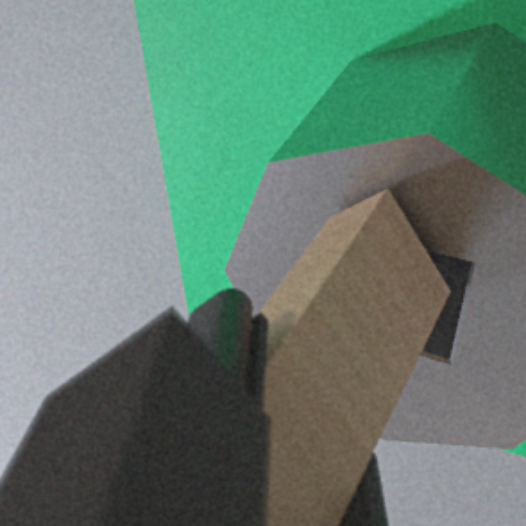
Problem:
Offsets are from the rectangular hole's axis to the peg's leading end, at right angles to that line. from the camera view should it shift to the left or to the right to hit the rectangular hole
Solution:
to the right
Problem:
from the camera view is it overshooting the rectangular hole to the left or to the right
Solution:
to the left
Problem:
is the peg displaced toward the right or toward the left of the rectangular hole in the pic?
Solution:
toward the left
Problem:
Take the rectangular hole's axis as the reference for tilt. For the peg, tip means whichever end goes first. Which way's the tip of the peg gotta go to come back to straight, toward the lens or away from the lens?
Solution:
Toward
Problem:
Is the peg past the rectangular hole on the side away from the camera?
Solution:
No
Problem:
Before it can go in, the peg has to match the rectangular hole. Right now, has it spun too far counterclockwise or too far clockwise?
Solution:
counterclockwise
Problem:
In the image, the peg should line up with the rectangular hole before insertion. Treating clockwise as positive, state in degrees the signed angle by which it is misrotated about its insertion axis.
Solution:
-39°
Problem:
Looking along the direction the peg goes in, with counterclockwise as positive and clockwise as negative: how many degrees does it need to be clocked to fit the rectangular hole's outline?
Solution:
-39°
